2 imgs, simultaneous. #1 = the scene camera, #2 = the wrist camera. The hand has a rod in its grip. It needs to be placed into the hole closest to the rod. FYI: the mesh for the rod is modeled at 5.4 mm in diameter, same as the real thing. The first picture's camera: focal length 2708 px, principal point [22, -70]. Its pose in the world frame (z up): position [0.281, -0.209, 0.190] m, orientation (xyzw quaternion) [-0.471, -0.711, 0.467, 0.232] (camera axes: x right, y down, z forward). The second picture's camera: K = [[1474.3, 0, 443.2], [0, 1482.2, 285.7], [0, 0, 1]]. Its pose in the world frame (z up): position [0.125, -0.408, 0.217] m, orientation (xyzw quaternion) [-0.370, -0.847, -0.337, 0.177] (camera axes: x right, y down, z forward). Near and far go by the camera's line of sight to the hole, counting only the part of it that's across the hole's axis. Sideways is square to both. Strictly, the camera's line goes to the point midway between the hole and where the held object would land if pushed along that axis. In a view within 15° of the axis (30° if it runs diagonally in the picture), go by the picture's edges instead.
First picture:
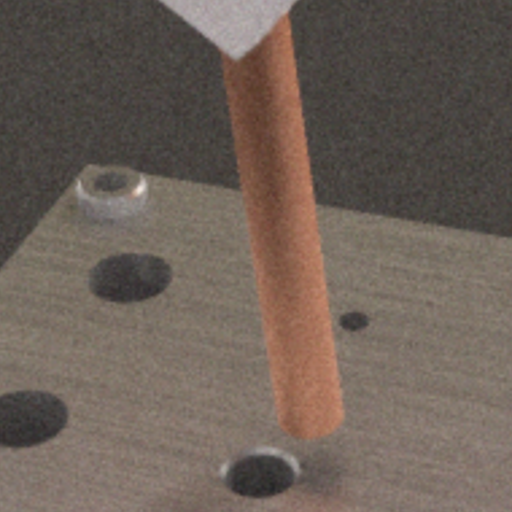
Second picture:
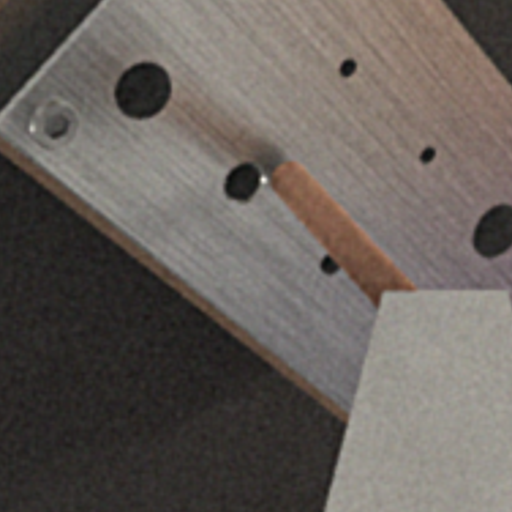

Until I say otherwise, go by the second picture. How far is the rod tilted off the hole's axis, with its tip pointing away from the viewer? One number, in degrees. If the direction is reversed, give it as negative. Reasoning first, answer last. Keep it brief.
If it were straight, the rod would be seen about 37° from end-on
It's seen about 36° from end-on
Its rear end leans 37 - 36 = 1° toward the viewer, so its tip points away from the viewer
=> 1
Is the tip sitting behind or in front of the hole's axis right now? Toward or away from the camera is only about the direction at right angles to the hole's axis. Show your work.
The second picture: tip at [288, 178], hole at [244, 183]
The first picture: tip at [310, 416], hole at [259, 472]
Let g be the gap along the axis, d the offset away from the second picture's camera, and s the offset downward in the second picture
s ≈ -4.4 mm
In the second picture it looks 4.1 mm out along the axis: 0.59 g + 0.81 d + 0.01 s = 4.1
In the first picture it looks 4.2 mm out along the axis: 0.78 g - 0.25 d - 0.58 s = 4.2
Solving: g = 3.0 mm, d = 2.9 mm
=> behind
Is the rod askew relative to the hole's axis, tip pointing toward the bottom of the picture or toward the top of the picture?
up
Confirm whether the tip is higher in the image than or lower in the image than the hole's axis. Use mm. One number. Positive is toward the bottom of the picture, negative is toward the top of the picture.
-4.4
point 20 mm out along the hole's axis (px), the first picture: [241, 268]
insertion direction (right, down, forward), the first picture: [0.11, 0.88, 0.46]
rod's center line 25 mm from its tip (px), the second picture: [367, 266]
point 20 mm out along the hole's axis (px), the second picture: [314, 243]
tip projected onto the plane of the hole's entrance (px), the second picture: [278, 170]
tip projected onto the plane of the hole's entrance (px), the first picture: [312, 445]
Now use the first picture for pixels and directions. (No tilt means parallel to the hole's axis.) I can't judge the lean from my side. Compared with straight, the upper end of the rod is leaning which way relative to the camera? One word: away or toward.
toward
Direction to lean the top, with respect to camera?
Away from the camera.
